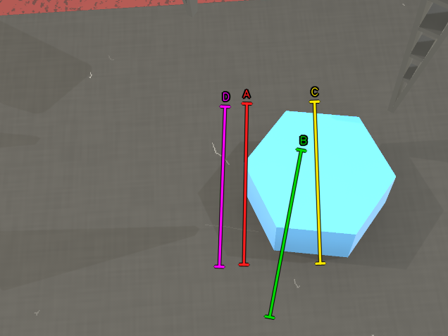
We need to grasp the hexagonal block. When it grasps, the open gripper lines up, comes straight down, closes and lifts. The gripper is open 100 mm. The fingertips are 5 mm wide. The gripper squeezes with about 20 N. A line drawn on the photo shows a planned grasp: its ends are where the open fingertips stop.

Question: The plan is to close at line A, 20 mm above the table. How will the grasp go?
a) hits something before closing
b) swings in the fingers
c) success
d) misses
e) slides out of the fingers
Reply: e
